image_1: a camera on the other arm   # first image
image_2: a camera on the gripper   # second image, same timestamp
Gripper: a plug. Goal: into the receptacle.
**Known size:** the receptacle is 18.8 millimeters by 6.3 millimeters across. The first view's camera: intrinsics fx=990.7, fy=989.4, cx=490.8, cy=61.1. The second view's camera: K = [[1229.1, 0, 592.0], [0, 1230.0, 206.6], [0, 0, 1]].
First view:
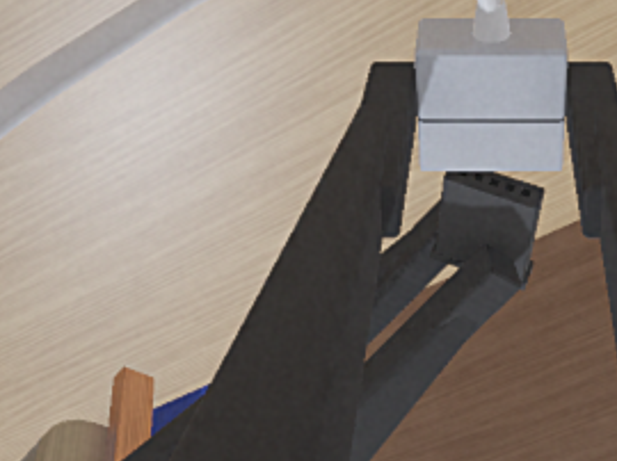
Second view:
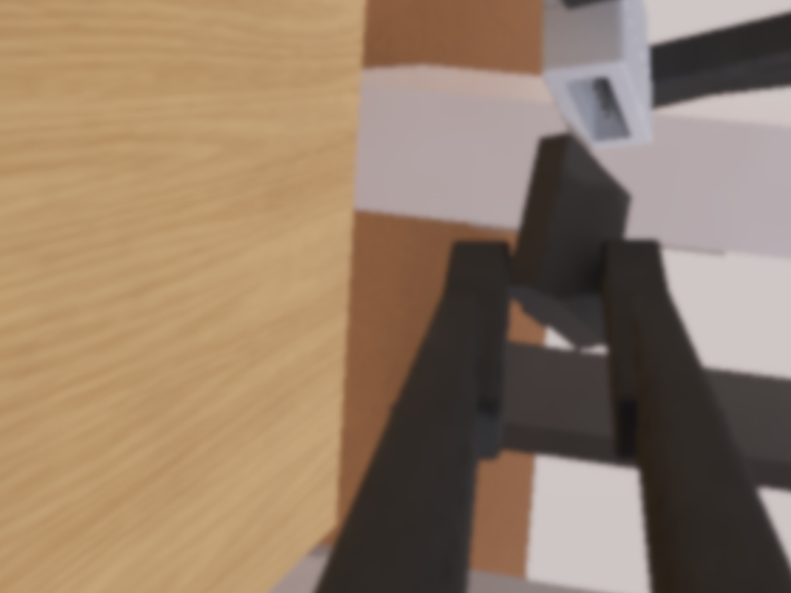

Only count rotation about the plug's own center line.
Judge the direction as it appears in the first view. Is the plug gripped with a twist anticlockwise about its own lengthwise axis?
no
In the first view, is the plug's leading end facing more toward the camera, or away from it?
toward
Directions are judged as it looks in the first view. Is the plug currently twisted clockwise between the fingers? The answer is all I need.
yes
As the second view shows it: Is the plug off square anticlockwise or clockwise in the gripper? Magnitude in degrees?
anticlockwise, 31°
